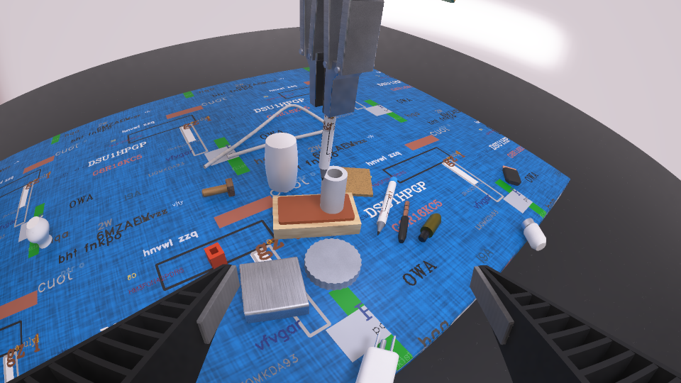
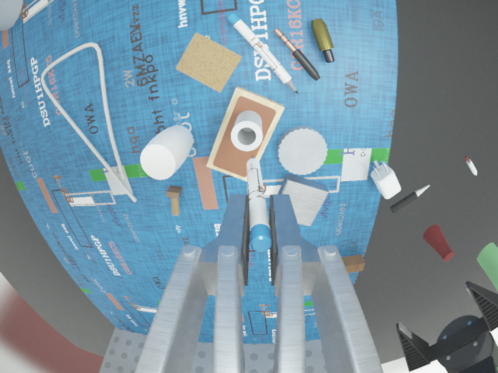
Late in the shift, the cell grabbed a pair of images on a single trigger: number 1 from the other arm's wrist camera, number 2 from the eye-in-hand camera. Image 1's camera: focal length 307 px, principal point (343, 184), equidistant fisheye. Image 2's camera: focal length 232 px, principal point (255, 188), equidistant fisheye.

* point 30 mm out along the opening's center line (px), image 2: (244, 149)
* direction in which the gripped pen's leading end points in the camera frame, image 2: [-0.05, -0.50, 0.86]
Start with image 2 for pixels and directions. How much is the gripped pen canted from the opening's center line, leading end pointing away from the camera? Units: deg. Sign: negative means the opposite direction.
1
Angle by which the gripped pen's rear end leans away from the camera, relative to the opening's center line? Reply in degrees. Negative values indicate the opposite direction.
-1
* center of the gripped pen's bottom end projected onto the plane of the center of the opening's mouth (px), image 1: (322, 180)
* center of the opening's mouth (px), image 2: (246, 136)
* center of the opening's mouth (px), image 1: (334, 173)
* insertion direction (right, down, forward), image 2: [0.01, -0.51, 0.86]
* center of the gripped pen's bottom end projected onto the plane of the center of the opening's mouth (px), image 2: (252, 155)
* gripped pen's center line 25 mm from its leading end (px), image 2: (253, 168)
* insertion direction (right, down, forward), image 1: [-0.09, 0.77, 0.63]
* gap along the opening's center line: 0.02 cm
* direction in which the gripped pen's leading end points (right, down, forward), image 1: [-0.14, 0.74, 0.66]
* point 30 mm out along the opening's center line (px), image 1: (337, 148)
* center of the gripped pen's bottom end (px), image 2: (252, 155)
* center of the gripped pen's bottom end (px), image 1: (322, 180)
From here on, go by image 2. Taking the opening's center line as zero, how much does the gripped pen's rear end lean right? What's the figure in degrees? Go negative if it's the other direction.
4
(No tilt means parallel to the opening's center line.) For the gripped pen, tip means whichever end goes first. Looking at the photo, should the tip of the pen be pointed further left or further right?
It should be pointed further right.
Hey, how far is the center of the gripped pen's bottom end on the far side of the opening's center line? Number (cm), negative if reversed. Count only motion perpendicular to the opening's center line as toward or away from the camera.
1.67
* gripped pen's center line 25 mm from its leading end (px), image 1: (324, 160)
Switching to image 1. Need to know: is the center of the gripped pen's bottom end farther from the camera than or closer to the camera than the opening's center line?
closer
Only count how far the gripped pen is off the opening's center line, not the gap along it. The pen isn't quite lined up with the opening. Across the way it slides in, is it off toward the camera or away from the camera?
toward
